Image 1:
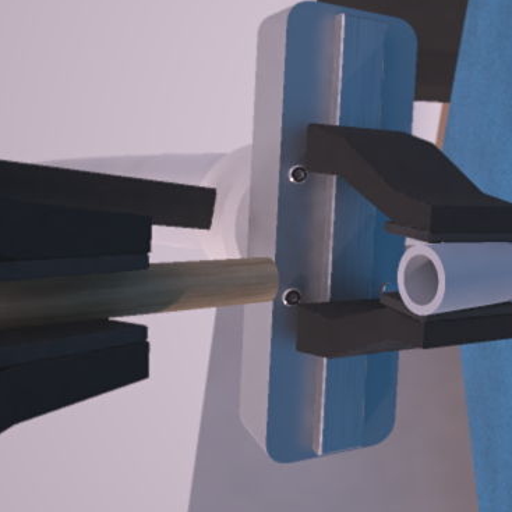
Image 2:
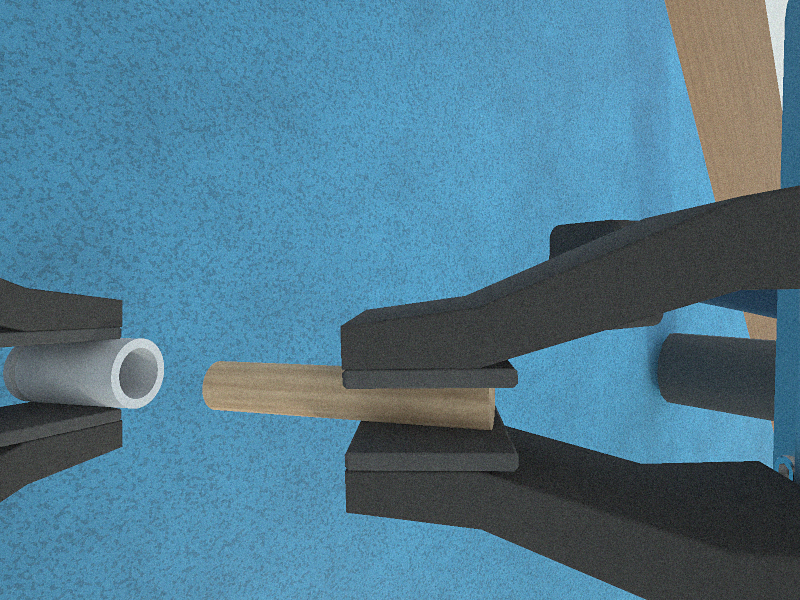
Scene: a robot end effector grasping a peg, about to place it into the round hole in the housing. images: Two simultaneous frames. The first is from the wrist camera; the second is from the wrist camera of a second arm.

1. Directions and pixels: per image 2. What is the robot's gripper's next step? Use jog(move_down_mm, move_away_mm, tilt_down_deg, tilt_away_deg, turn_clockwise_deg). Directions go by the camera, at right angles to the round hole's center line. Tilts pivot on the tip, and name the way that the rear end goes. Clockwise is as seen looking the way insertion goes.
jog(-1.5, 11.0, 0, 3, 0)
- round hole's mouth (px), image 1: (420, 279)
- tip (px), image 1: (267, 279)
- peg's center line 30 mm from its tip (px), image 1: (64, 295)
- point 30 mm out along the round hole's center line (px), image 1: (277, 296)
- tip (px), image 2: (218, 385)
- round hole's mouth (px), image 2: (139, 373)
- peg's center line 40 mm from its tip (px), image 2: (464, 399)
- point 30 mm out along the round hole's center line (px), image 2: (277, 379)
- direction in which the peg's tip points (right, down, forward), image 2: [-0.96, 0.00, 0.29]
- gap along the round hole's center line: 25 mm
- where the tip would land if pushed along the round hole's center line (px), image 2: (91, 379)
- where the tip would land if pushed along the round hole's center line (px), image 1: (384, 268)
